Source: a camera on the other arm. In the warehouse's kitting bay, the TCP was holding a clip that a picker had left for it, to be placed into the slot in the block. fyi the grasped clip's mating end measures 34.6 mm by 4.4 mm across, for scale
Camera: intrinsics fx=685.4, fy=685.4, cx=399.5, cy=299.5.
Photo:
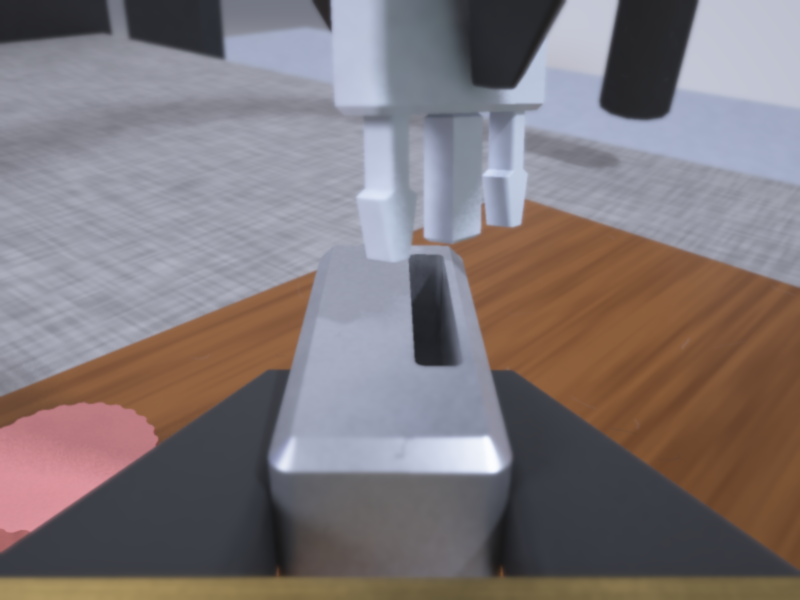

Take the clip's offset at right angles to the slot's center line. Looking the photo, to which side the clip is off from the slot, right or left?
Right
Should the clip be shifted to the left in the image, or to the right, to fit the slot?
It should be shifted to the left.
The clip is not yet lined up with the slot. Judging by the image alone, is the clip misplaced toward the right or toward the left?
Toward the right
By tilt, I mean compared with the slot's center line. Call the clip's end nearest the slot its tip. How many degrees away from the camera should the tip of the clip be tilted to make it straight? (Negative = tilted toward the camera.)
9°
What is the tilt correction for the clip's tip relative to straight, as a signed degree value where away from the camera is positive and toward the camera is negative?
+9°
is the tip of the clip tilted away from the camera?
no
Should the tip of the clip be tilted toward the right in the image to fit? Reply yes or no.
no
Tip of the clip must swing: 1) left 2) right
1
